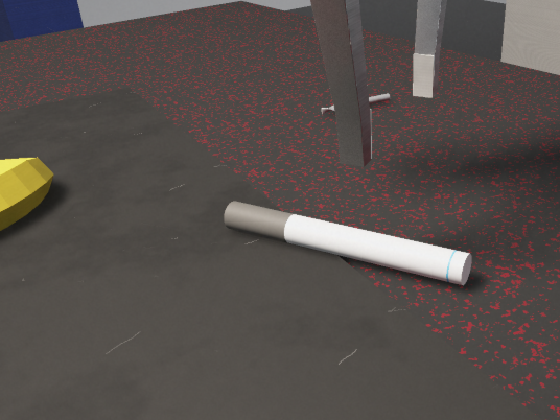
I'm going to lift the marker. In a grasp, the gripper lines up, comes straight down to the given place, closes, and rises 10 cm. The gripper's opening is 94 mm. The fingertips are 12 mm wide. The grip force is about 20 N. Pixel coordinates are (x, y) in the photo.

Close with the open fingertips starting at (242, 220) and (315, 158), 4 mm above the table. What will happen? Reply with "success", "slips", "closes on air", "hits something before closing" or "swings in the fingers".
hits something before closing
